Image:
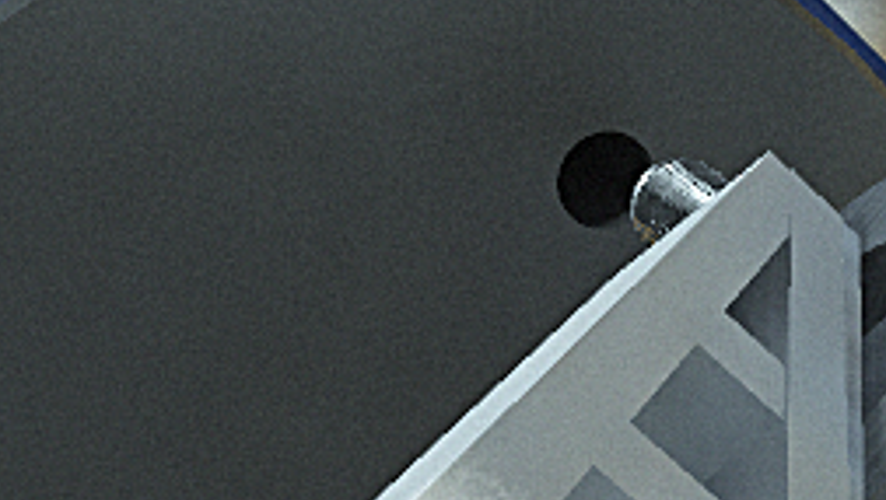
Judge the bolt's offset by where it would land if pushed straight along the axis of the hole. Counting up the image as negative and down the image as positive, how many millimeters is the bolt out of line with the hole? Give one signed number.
-0.8 mm
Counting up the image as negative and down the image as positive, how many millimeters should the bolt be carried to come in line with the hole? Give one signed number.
+0.8 mm
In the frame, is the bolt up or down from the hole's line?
It's up from the line in the frame.
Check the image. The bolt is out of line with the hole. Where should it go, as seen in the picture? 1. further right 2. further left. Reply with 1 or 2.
2
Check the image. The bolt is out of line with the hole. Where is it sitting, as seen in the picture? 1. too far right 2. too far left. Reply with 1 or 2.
1
